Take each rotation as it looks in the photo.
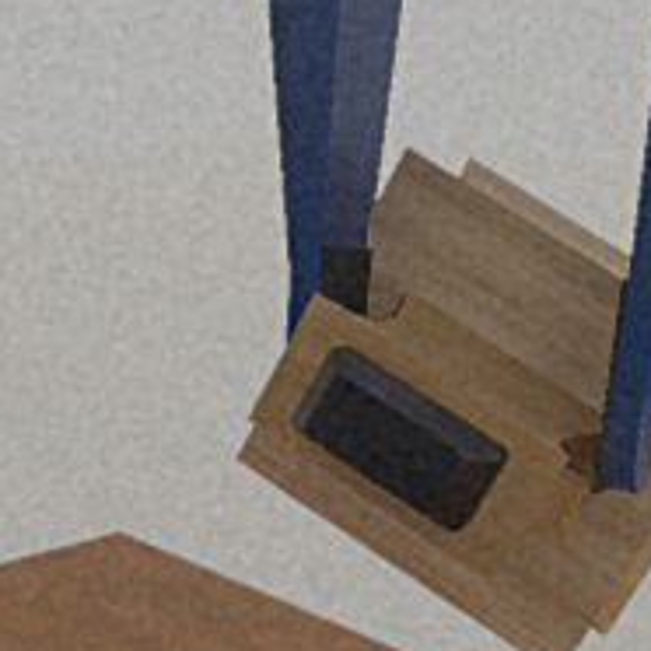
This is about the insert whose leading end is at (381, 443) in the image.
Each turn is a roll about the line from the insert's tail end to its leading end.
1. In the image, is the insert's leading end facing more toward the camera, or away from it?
toward
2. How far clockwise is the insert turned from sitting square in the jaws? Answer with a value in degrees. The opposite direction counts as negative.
24
